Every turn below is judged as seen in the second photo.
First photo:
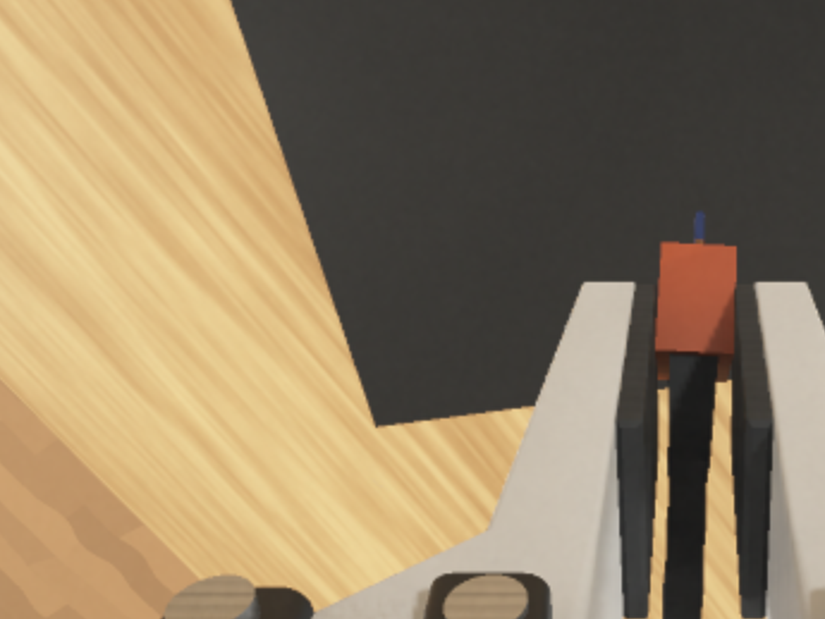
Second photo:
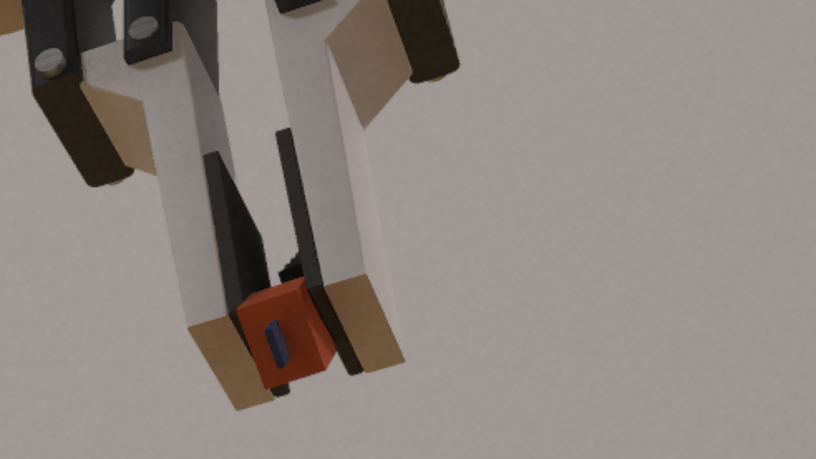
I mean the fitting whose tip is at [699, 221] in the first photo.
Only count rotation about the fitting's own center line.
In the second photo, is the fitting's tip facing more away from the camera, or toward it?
toward

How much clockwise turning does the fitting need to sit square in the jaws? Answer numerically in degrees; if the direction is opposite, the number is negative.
+1.9
